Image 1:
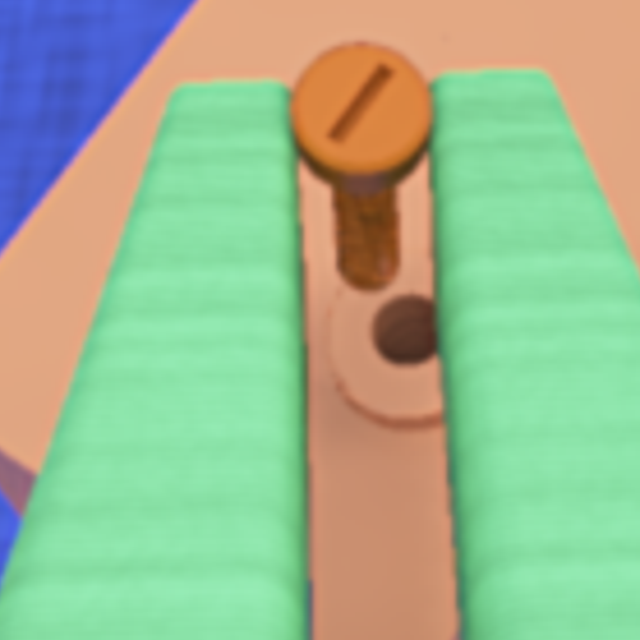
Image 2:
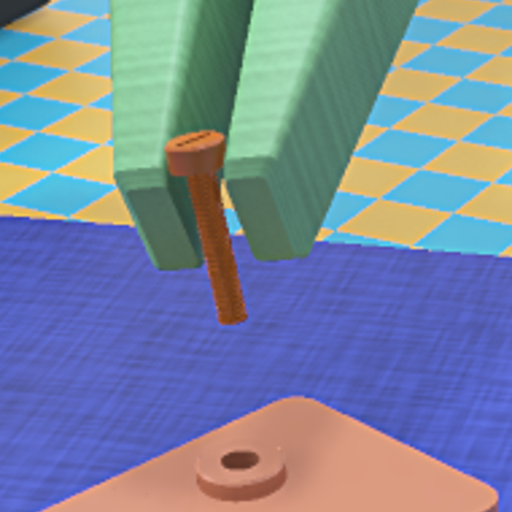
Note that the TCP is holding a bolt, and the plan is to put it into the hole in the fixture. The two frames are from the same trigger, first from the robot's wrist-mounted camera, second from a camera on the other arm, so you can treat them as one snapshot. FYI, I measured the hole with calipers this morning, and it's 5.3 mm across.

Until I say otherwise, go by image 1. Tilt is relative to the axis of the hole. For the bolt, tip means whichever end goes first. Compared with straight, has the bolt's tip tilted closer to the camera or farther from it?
Farther from the camera.
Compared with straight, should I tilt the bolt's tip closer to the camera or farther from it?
Closer to the camera.
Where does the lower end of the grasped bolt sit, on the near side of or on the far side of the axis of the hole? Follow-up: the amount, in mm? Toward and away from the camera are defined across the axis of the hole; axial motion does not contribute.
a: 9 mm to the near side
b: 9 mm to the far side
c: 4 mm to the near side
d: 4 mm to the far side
c
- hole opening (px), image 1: (408, 329)
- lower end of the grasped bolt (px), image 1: (368, 263)
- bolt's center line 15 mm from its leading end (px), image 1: (364, 168)
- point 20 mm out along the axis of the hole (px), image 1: (360, 197)
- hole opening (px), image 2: (240, 460)
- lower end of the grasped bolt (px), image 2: (233, 320)
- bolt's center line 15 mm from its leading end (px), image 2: (208, 209)
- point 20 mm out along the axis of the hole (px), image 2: (226, 325)
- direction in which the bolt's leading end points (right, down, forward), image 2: [0.14, 0.88, 0.46]
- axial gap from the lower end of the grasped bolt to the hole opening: 19 mm
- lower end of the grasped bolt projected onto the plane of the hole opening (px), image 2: (246, 445)
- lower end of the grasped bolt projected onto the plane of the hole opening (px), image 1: (413, 384)
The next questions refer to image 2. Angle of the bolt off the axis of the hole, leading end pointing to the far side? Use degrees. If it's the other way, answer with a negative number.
-7
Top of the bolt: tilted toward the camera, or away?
Away
